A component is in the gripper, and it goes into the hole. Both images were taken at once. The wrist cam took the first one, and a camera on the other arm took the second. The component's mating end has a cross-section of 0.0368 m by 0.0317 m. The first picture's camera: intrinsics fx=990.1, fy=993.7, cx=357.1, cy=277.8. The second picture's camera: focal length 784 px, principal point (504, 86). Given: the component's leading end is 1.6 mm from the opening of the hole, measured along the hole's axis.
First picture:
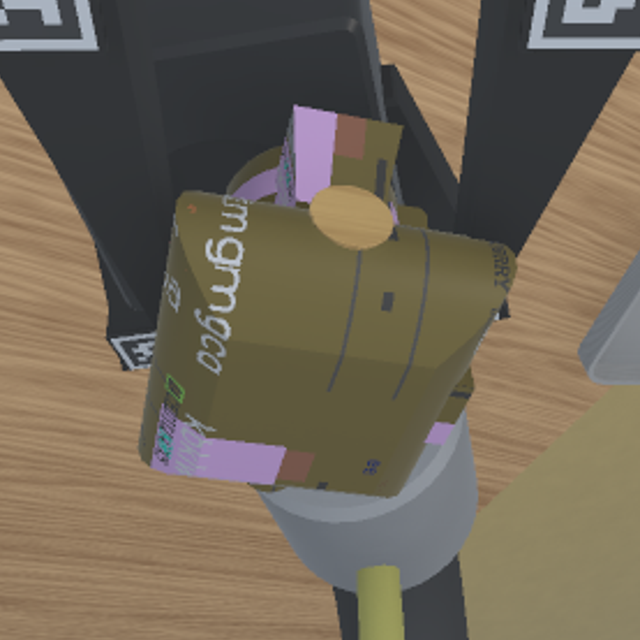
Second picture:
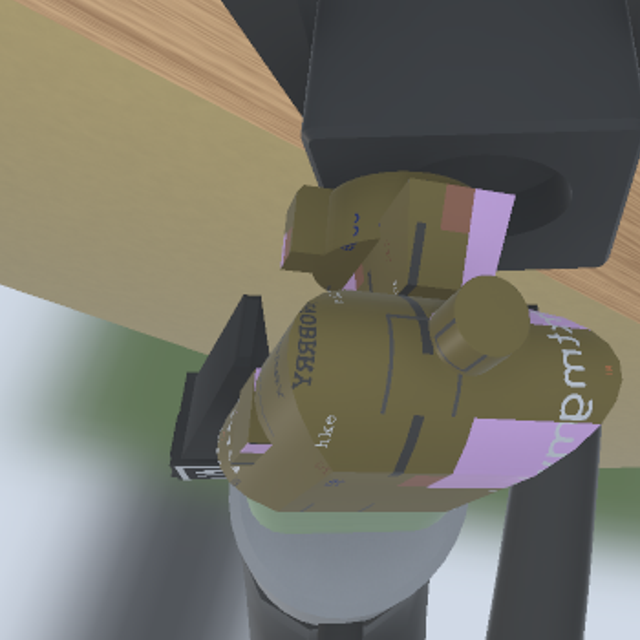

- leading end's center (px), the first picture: (310, 205)
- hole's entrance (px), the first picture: (232, 210)
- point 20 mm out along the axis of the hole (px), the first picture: (226, 291)
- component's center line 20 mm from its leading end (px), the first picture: (309, 286)
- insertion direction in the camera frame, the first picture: [-0.04, -0.74, 0.67]
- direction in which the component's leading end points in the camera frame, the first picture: [-0.02, -0.74, 0.68]
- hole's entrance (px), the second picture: (482, 200)
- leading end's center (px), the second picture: (404, 210)
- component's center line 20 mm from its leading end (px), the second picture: (402, 314)
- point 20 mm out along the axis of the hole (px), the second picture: (485, 302)
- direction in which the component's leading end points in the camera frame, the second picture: [-0.06, -0.81, 0.58]
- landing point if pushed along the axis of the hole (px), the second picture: (404, 202)
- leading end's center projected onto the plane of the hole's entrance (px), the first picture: (310, 199)
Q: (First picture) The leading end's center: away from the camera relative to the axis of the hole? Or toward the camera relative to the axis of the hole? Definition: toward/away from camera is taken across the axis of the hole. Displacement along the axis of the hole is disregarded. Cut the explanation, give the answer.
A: toward
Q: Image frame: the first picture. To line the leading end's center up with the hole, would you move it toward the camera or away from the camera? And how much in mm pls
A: 3.6 mm away
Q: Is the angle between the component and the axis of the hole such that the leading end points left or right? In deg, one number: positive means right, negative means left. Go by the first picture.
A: 0.8
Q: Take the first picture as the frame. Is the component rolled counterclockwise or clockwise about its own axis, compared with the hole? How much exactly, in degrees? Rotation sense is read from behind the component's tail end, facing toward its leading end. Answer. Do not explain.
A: 23.8° clockwise
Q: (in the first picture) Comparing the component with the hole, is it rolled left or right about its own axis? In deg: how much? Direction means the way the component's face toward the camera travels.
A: 23.8° right
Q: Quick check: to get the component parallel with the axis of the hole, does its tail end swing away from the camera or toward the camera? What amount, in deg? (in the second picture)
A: 0.3° toward
